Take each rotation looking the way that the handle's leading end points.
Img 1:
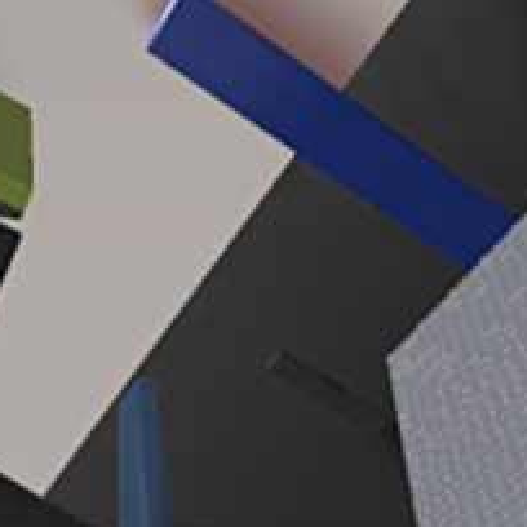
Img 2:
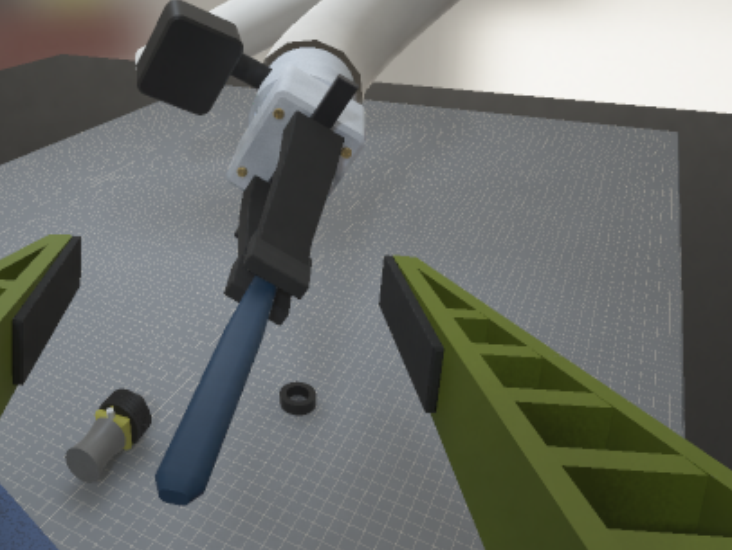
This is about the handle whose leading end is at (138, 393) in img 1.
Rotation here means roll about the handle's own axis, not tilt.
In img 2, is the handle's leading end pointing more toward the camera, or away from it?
toward

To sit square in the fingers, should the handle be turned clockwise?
no

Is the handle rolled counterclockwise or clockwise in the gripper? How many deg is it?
clockwise, 32°
